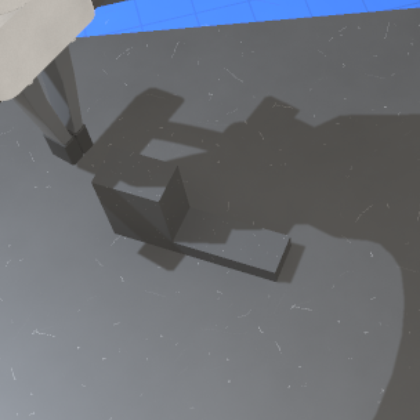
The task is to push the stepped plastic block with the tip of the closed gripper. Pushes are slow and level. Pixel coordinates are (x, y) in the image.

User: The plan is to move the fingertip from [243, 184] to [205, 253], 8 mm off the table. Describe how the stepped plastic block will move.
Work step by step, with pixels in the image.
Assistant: In the image, it goes mostly down.
The center of mass is at [166, 211]. Projected to the push's height, it's at [171, 224].
The push's line passes right of the center of mass.
Pushing down, right of the center of mass, turns it clockwise.
Answer: It slides, and turns clockwise by about 40° (seen from above).
